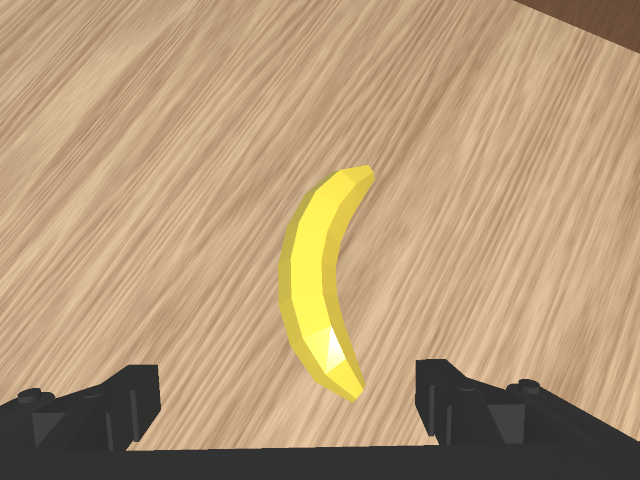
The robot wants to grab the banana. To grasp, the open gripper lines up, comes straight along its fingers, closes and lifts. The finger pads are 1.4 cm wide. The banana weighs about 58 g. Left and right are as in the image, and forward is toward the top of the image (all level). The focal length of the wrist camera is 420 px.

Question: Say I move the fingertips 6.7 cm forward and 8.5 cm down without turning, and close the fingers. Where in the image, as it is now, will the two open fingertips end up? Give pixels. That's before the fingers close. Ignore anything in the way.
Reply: [233, 247] and [373, 244]

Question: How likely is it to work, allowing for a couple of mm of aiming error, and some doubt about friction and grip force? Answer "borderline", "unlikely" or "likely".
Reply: likely

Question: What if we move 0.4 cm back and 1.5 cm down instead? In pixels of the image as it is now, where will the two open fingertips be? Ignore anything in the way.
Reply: [176, 397] and [405, 392]

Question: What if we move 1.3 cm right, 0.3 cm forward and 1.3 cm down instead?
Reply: [214, 376] and [445, 372]
